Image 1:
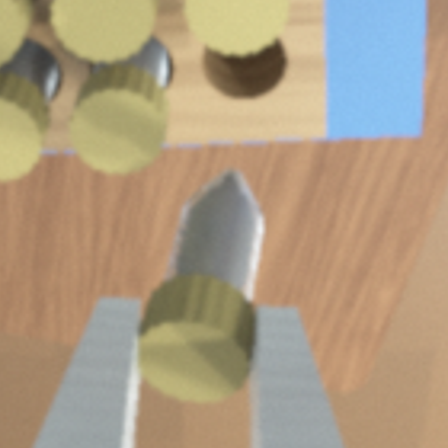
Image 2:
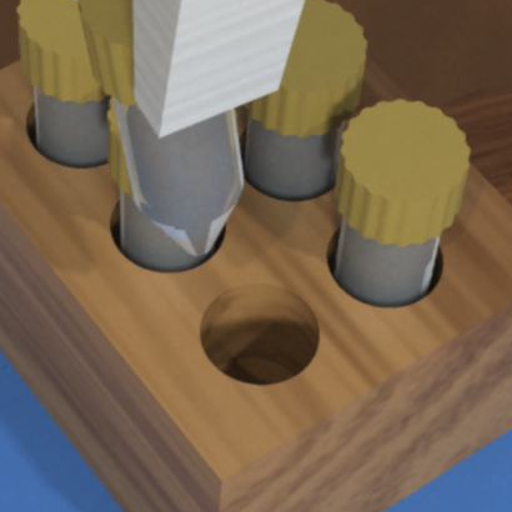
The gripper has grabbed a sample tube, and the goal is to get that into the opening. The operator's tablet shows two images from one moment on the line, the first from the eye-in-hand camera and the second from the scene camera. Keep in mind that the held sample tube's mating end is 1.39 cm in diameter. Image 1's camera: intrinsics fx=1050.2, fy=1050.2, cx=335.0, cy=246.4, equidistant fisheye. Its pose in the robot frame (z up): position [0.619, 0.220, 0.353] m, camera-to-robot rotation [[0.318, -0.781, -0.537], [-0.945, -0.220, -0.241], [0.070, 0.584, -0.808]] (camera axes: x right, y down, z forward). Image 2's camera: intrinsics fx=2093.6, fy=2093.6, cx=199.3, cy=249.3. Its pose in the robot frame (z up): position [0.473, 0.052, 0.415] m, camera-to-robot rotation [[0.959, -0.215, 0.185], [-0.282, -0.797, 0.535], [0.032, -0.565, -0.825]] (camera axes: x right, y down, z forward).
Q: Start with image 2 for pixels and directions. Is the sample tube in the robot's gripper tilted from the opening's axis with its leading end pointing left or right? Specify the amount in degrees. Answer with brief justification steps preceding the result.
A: Leading end at (198, 245)
20 mm back along its center line: (180, 143)
If it were straight, that would be at (203, 150)
The difference has a component of 23.3 px left
At about 8.32 px/mm, that's 23.3 / 8.32 = 2.8 mm
Its tail end leans asin(2.8 / 20) = 8° that way, so its leading end points right
Answer: Right, 8°
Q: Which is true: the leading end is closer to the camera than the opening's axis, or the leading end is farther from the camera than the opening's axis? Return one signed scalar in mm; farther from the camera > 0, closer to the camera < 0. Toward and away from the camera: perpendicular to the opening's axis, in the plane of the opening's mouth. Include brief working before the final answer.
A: Image 2: leading end at (198, 245), opening at (259, 333)
Image 1: leading end at (232, 175), opening at (244, 62)
Let g be the gap along the axis, d the offset away from image 2's camera, and s the offset to the right in image 2
s ≈ -9.1 mm
In image 2 it looks 10.4 mm out along the axis: 0.53 g + 0.84 d + 0.02 s = 10.4
In image 1 it looks 20.3 mm out along the axis: 0.43 g - 0.53 d - 0.73 s = 20.3
Solving: g = 26.6 mm, d = -4.2 mm
Answer: -4.2
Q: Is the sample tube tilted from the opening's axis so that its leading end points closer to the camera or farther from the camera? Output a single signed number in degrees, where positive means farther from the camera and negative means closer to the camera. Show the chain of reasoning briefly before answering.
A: If it were straight, the sample tube would be seen about 35° from end-on
It's seen about 38° from end-on
Its tail end leans 38 - 35 = 3° farther from the camera, so its leading end points closer to the camera
Answer: -3
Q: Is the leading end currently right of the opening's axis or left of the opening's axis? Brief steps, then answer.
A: Leading end at (198, 245), opening at (259, 333)
Gap along the axis ≈ 26.4 mm
Pushed straight in, it lands at (192, 353)
Its miss has a component of 65.7 px left
Scale that way ≈ 7.21 px/mm
Offset = 65.7 / 7.21 = 9.1 mm
Answer: Left
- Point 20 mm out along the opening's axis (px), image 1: (244, 110)
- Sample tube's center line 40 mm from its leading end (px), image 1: (197, 335)
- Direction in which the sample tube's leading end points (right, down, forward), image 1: [0.06, -0.65, 0.76]
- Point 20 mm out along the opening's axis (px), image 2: (268, 252)
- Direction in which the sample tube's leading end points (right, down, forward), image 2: [0.10, 0.61, 0.79]
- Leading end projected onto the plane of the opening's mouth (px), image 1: (233, 106)
